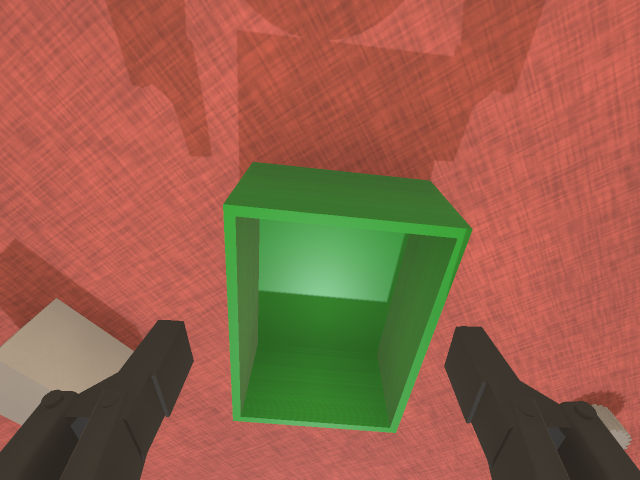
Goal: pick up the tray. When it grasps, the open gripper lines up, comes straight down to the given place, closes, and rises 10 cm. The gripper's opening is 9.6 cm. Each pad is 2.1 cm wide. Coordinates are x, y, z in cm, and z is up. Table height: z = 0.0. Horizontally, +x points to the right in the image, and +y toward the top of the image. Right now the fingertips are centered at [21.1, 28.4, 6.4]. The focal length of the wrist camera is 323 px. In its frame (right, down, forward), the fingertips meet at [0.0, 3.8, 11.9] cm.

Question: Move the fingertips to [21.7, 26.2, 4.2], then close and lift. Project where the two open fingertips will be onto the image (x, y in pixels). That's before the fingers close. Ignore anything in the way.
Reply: [229, 339] and [437, 344]

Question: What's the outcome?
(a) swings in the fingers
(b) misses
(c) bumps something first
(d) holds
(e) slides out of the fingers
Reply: d
